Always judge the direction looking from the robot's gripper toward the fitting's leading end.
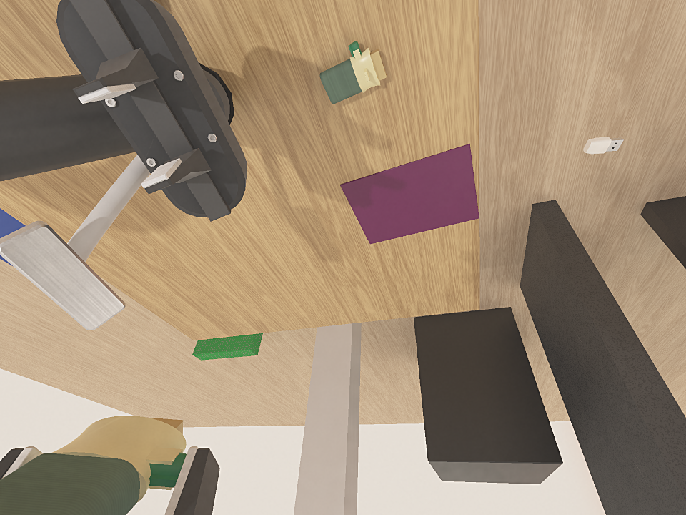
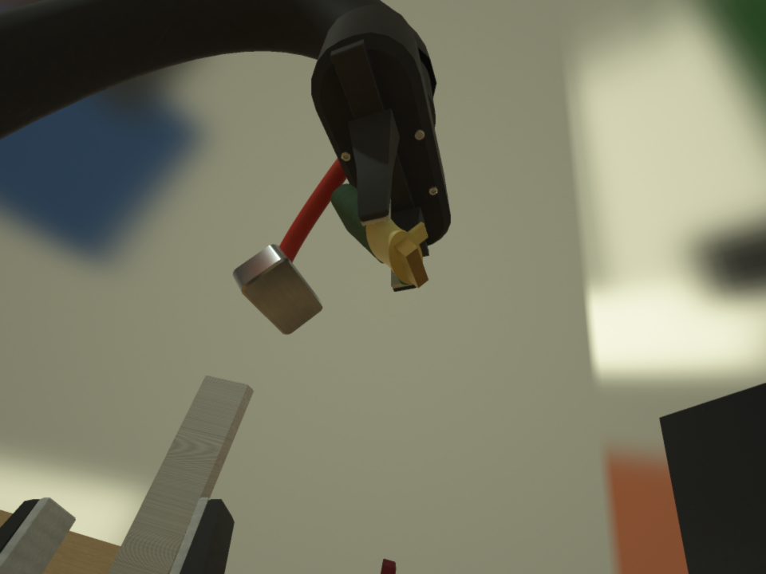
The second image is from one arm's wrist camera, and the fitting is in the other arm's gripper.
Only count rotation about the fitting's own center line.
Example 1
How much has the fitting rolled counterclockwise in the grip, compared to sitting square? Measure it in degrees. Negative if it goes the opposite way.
-2.2

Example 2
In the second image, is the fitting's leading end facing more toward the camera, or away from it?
toward
